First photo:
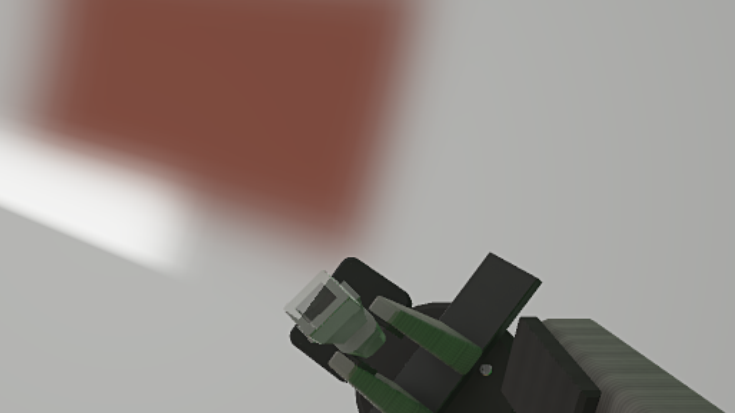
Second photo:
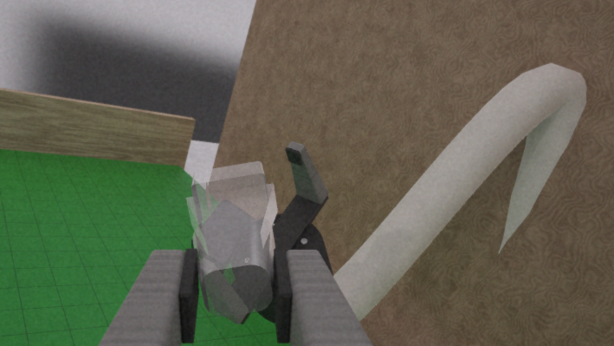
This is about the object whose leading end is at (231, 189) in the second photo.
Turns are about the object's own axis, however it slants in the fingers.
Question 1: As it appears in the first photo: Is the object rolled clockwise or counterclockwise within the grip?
clockwise

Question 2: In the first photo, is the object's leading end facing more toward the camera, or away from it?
toward
